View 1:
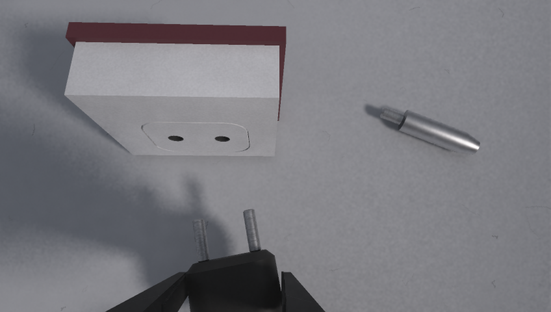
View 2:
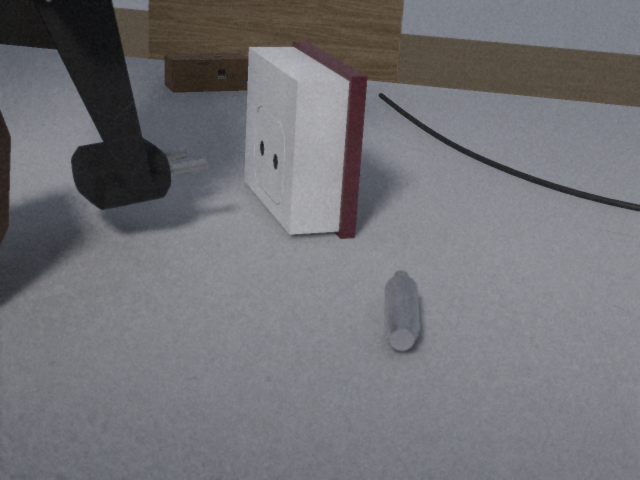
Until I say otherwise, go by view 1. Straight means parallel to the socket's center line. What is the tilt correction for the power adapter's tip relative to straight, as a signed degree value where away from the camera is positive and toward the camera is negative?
+3°
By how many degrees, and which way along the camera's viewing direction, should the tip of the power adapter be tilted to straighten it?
3° away from the camera
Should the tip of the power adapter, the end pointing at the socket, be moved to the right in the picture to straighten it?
Yes
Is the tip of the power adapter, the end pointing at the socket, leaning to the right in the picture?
No
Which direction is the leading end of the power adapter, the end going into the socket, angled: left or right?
left
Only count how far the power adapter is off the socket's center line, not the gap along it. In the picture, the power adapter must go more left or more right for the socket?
More left
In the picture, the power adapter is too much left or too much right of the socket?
Too much right
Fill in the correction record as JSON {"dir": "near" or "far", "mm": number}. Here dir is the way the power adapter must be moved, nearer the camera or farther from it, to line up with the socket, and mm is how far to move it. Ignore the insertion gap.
{"dir": "far", "mm": 5.3}
